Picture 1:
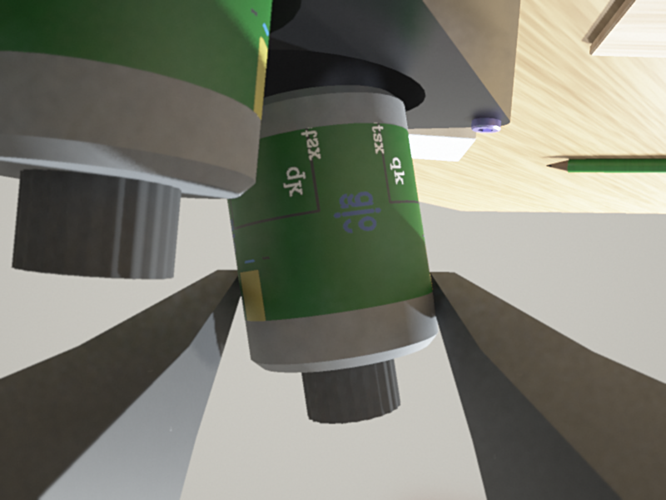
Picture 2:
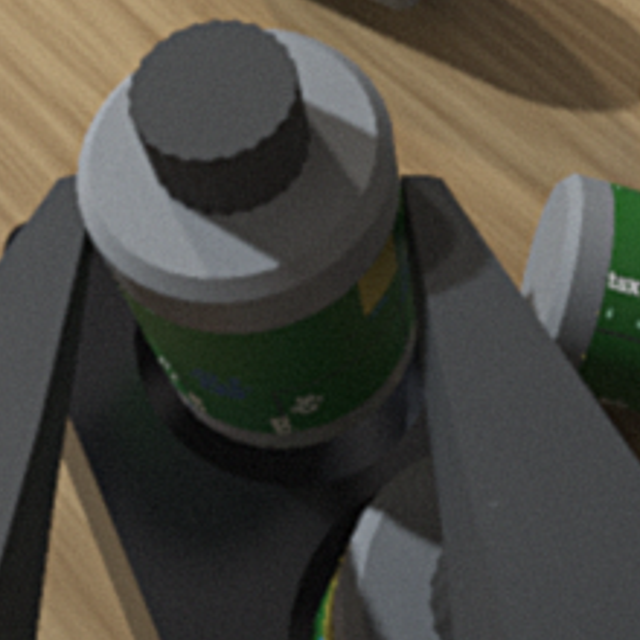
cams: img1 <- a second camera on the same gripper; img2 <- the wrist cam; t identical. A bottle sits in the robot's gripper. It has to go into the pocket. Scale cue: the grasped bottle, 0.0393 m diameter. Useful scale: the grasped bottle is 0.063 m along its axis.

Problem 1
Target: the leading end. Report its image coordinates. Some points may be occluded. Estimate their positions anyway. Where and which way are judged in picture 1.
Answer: (310, 113)
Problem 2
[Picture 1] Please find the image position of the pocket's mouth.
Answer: (313, 90)
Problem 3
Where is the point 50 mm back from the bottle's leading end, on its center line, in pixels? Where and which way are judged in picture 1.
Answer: (345, 349)
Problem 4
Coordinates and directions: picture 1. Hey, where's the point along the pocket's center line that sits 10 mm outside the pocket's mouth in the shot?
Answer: (308, 137)
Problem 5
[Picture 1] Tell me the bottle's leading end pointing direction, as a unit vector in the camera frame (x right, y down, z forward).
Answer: [-0.15, -0.99, 0.02]
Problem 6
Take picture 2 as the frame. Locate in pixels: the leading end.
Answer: (289, 324)
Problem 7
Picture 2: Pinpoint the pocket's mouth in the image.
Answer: (285, 332)
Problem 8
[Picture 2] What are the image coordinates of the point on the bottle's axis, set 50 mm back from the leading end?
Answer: (231, 147)
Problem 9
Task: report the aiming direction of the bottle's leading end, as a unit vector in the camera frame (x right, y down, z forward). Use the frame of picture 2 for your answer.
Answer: [0.16, 0.62, 0.77]
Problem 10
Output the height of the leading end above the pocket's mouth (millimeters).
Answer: 5.2 mm
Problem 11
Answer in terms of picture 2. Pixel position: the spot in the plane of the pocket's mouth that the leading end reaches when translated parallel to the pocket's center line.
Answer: (286, 338)
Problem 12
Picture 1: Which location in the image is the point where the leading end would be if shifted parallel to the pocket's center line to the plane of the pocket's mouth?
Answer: (312, 89)
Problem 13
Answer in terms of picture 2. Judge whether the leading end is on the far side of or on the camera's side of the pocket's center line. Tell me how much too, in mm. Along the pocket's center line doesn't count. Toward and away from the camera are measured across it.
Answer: Camera's side, 1.0 mm
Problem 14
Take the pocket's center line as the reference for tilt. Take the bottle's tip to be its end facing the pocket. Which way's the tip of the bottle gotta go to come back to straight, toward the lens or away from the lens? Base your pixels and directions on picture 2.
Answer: Toward
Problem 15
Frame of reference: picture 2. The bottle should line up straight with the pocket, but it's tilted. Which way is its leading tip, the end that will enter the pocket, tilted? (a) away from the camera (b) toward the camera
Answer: a
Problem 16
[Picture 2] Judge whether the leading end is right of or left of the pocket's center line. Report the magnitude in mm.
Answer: Right, 0.3 mm
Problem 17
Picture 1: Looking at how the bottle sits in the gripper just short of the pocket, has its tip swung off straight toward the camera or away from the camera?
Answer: Its tip has swung 2° away from the camera.
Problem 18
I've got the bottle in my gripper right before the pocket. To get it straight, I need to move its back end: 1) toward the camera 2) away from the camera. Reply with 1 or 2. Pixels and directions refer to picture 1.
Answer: 2
